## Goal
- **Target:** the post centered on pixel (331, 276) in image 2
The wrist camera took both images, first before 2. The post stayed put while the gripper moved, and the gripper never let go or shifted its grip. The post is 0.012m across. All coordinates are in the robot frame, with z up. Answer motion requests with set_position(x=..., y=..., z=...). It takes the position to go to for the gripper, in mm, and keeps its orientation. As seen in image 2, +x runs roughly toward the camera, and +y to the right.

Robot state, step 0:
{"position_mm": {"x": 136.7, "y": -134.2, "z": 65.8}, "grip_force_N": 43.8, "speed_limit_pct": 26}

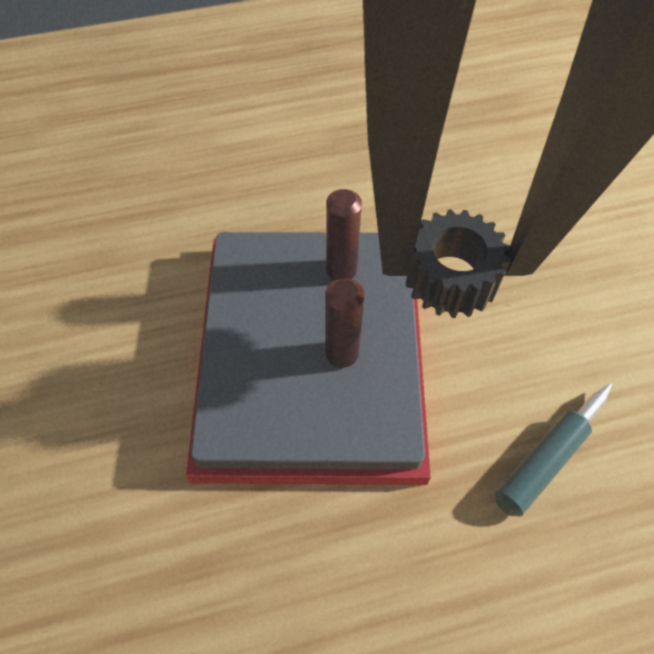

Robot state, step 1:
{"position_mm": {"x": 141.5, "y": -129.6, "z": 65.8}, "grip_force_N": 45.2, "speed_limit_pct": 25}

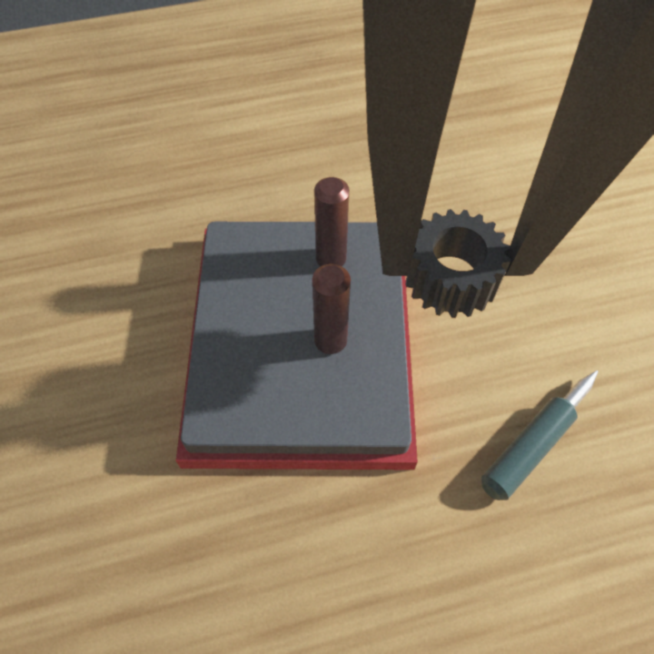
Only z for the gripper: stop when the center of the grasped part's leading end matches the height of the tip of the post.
set_position(x=141.5, y=-129.6, z=65.7)

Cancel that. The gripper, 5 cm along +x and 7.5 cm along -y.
set_position(x=191.5, y=-204.6, z=65.8)

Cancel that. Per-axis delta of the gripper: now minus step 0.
{"x": 4.8, "y": 4.6, "z": 0.0}

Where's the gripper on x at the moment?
141.5
